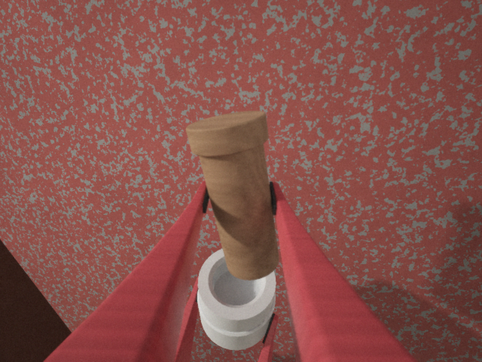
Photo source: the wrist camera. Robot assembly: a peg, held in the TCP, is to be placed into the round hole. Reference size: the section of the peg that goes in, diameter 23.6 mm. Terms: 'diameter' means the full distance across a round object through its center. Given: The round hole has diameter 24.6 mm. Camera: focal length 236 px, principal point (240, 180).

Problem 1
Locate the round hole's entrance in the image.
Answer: (237, 278)

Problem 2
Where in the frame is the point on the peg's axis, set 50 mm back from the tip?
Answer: (232, 153)

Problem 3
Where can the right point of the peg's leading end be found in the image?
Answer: (279, 256)

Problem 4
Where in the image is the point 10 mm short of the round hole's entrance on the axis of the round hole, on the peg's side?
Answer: (237, 266)

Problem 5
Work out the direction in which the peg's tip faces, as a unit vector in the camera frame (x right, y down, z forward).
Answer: [0.17, 0.90, 0.40]

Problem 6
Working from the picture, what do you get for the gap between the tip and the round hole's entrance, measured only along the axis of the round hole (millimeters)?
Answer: 17.7 mm

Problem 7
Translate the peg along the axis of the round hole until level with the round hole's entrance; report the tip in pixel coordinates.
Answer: (250, 280)

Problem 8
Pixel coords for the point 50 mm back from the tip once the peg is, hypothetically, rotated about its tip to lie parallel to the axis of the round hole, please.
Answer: (261, 167)

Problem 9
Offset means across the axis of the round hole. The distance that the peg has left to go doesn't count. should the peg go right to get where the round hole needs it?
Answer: no

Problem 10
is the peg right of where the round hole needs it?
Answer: yes

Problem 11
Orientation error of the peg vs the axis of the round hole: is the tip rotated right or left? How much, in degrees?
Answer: Right, 12 deg

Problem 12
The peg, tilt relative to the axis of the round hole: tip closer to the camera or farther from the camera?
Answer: Closer

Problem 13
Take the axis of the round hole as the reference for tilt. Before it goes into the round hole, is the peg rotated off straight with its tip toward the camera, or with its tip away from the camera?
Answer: It's rotated with its tip toward the camera.
